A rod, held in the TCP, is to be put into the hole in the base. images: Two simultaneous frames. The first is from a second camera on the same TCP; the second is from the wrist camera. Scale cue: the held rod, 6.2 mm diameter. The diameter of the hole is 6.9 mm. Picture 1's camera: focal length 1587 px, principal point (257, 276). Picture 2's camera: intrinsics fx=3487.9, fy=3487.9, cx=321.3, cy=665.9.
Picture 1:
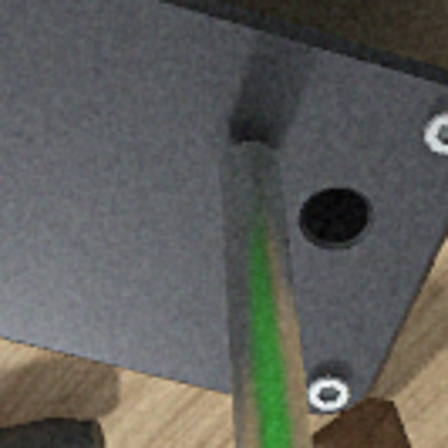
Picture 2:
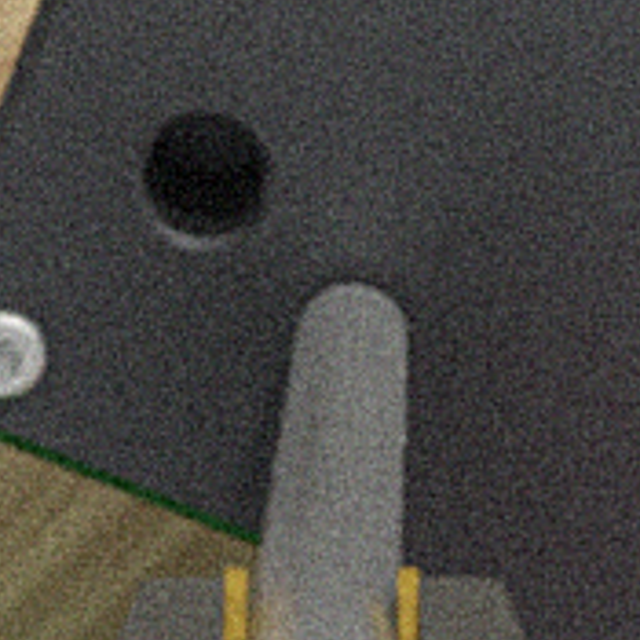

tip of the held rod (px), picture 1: (249, 167)
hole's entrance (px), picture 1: (336, 219)
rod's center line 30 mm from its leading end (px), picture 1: (266, 359)
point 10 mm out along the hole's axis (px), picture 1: (342, 273)
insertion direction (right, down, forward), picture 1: [-0.02, -0.57, 0.82]
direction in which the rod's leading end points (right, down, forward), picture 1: [-0.05, -0.60, 0.80]
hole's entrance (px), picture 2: (203, 180)
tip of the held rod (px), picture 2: (351, 337)
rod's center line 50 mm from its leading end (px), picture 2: (327, 582)
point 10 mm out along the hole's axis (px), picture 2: (197, 218)
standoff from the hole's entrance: 2 mm
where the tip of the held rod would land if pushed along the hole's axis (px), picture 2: (351, 327)
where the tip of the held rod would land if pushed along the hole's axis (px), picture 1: (249, 155)
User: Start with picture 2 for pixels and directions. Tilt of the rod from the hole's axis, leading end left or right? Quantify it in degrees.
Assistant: right, 2°
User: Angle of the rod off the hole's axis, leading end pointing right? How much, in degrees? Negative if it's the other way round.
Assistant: 2
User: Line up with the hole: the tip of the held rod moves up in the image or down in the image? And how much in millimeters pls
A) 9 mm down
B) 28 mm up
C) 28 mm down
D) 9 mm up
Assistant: D
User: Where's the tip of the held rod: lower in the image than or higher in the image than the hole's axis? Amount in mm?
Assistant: lower, 9 mm
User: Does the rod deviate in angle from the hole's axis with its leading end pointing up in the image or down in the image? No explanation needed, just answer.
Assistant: down
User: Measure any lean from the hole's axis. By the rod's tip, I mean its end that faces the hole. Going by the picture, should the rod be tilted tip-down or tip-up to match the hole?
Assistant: tip-up
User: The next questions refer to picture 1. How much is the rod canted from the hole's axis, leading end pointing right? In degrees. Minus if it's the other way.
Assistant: -2
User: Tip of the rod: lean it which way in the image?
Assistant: Right
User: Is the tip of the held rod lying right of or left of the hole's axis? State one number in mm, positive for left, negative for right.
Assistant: 8
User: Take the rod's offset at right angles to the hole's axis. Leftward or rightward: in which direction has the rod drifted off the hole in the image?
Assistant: Leftward
